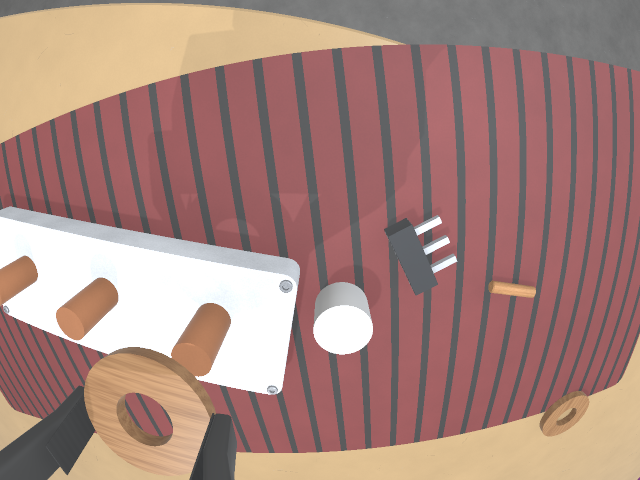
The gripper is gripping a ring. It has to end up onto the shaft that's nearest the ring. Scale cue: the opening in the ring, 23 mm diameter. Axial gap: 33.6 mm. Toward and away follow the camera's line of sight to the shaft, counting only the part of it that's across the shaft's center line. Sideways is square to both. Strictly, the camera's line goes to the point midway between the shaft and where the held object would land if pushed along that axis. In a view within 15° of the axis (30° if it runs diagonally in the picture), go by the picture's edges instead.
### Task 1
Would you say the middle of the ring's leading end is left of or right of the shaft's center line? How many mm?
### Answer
left, 4 mm

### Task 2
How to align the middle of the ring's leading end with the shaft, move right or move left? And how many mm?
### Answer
right, 4 mm

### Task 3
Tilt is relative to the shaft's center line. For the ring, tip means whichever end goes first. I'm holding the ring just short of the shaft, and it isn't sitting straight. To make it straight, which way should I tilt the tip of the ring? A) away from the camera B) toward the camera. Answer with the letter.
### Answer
B

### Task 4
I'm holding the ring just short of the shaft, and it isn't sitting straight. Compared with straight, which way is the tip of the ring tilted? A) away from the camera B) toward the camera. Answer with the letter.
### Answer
A

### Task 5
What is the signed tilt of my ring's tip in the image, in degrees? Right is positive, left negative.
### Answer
6°

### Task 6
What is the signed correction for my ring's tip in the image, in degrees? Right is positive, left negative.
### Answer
-6°
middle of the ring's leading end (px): [151, 411]
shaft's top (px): [191, 360]
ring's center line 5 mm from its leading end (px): [145, 417]
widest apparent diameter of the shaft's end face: 44 px
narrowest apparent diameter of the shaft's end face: 30 px
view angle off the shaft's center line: 45°
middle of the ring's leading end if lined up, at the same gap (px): [163, 414]
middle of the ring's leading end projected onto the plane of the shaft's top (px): [180, 358]
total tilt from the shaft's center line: 17°
